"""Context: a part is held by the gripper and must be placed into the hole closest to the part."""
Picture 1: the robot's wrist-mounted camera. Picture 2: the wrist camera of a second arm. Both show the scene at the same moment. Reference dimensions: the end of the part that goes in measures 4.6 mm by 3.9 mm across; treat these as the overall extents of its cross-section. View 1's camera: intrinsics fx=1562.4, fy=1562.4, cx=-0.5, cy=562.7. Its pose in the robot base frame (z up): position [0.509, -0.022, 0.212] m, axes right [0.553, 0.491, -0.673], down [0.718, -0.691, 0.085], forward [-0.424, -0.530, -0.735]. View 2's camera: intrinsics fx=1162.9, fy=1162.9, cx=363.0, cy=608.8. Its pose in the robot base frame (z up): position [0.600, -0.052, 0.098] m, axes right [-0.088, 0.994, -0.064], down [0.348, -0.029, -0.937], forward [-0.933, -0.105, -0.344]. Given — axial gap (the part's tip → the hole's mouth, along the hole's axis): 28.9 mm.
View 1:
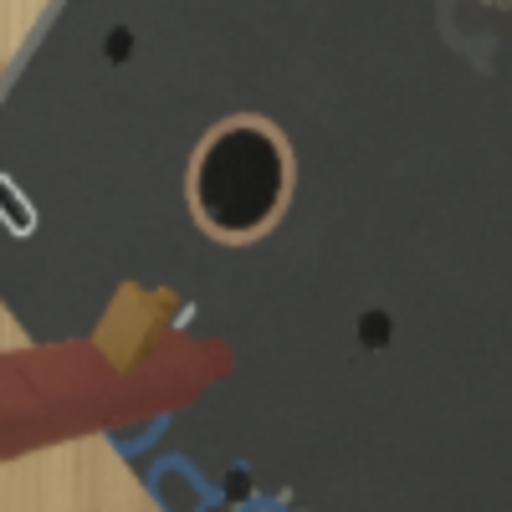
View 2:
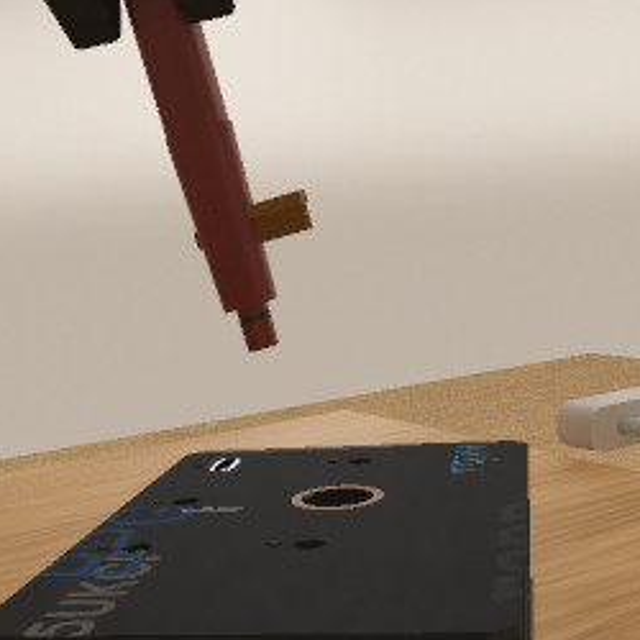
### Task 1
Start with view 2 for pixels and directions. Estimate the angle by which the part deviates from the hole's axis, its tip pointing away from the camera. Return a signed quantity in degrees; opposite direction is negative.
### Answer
-2
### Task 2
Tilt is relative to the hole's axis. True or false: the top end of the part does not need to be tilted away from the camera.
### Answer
True
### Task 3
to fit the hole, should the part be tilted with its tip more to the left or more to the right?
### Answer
left
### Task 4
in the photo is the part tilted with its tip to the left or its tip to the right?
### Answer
right
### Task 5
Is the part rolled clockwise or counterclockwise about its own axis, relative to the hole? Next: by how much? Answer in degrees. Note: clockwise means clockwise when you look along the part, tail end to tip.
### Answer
Hard to tell from this view: probably between 19° clockwise and 15° counterclockwise. I'd look again from closer, or from another side.
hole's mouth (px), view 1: (374, 330)
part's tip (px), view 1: (218, 358)
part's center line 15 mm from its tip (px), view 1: (114, 381)
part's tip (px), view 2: (264, 347)
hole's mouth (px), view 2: (308, 544)
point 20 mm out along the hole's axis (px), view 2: (297, 408)
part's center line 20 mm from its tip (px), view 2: (219, 200)
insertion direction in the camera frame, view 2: [0.06, 0.94, 0.34]
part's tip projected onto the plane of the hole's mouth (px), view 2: (282, 547)
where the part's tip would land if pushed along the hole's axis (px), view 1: (360, 361)
